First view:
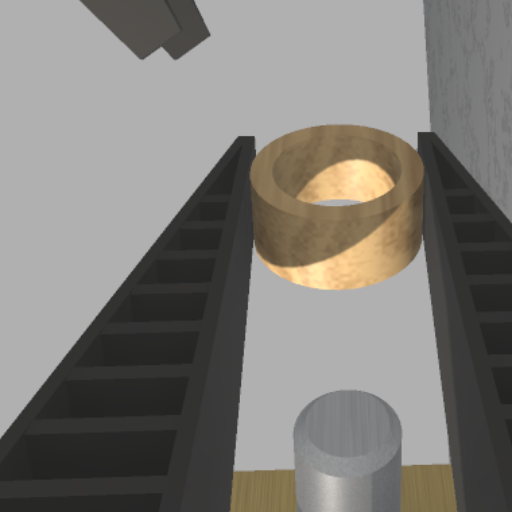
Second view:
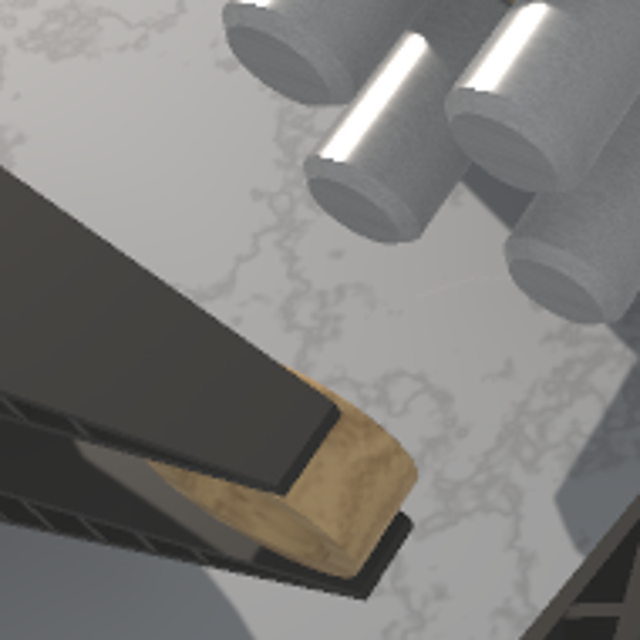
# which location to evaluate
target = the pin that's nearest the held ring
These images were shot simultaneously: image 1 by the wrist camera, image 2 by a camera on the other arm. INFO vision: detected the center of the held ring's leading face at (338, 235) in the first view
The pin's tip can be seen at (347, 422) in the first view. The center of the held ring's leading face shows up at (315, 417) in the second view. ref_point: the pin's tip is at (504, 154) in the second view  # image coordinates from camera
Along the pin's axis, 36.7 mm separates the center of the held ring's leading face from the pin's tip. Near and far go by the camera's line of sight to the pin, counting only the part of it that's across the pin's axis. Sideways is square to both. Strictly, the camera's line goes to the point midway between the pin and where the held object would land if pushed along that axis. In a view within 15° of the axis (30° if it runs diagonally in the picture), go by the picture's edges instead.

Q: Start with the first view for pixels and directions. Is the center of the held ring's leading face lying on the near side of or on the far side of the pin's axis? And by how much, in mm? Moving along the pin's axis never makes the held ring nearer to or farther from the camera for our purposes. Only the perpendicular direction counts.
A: 0.0 mm
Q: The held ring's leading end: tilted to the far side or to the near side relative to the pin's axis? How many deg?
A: 0 deg
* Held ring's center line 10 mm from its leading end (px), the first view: (337, 177)
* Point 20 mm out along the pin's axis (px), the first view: (346, 325)
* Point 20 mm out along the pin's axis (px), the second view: (407, 293)
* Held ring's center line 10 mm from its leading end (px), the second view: (258, 499)
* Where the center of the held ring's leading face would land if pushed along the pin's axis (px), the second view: (502, 149)
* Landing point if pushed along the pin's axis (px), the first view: (341, 422)
